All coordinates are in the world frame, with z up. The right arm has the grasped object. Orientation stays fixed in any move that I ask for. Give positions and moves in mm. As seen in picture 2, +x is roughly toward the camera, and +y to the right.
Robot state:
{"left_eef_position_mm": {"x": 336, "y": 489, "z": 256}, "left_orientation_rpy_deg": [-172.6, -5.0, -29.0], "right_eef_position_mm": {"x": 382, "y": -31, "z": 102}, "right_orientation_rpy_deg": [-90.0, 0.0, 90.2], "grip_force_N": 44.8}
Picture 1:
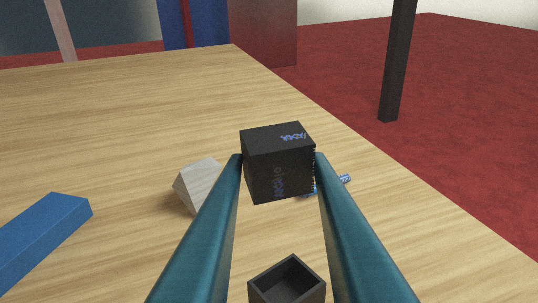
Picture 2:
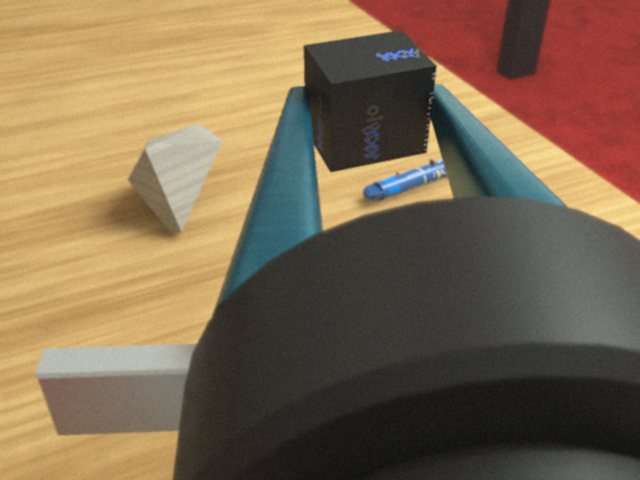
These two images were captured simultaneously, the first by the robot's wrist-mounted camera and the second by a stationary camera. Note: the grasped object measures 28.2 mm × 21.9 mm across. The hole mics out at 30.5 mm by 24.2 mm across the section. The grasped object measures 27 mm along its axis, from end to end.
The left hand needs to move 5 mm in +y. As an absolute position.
{"x": 336, "y": 494, "z": 256}
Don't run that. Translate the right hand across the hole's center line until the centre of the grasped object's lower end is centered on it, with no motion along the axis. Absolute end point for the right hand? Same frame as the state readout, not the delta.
{"x": 382, "y": -27, "z": 102}
